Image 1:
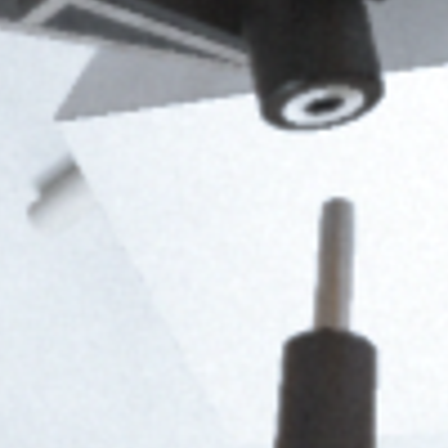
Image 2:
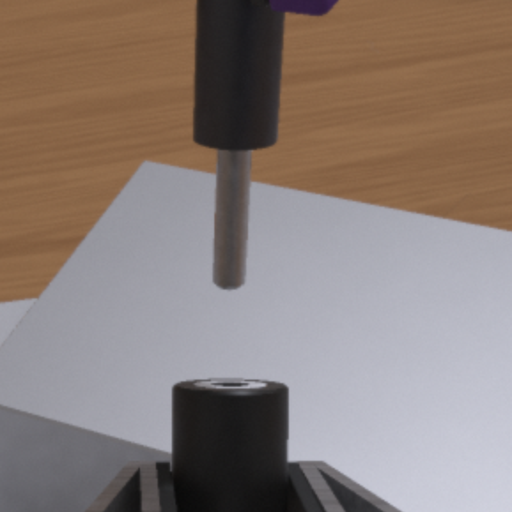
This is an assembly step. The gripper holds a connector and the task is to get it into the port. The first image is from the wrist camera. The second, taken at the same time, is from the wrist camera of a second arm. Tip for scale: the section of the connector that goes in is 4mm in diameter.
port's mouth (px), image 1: (324, 105)
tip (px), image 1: (338, 203)
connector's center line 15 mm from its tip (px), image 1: (331, 325)
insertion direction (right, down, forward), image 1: [-0.23, -0.92, 0.30]
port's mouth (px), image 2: (230, 384)
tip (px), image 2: (228, 285)
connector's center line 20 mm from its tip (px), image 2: (235, 121)
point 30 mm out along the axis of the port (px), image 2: (233, 138)
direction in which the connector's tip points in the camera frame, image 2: [0.00, 0.89, 0.47]
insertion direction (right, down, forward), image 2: [0.00, 0.99, 0.13]
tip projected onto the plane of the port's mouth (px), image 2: (227, 386)
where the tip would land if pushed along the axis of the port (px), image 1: (316, 101)
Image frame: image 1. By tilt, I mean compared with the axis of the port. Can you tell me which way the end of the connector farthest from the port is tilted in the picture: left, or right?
Left
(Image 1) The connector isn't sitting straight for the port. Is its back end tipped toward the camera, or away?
Toward
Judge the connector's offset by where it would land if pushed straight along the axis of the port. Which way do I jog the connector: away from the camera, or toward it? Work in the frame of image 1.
away
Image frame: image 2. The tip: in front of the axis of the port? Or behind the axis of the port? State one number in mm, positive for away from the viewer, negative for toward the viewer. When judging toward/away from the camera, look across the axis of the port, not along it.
-1.8
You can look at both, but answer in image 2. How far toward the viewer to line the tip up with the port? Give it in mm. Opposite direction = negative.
-1.8
